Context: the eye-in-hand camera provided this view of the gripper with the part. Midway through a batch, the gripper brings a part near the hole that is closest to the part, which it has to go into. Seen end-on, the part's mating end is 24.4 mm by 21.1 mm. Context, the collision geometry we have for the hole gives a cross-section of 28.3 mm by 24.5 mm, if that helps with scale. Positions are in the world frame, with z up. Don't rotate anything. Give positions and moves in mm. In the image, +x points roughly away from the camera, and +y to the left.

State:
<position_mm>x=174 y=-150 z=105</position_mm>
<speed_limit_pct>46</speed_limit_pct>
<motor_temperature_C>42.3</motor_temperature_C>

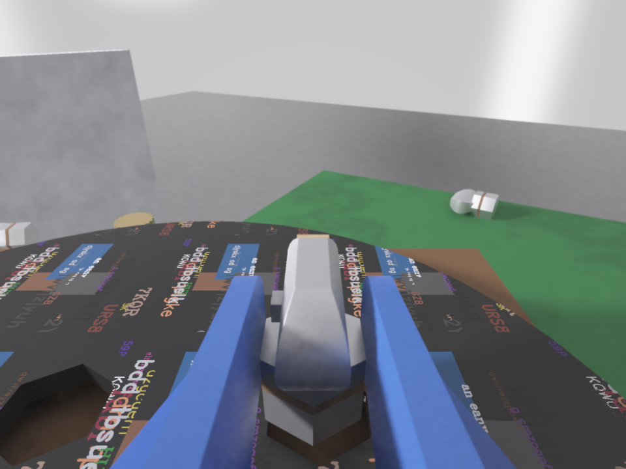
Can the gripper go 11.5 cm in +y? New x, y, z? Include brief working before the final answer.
Now at x=174 y=-150 z=105
Move by x=0 y=115 z=0
x: 174 + 0 = 174
y: -150 + 115 = -35
z: 105 + 0 = 105
=> x=174 y=-35 z=105
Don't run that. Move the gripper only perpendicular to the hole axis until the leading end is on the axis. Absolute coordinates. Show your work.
Now at x=174 y=-150 z=105
Move by x=1 y=-2 z=0
x: 174 + 1 = 175
y: -150 - 2 = -152
z: 105 + 0 = 105
=> x=175 y=-152 z=105
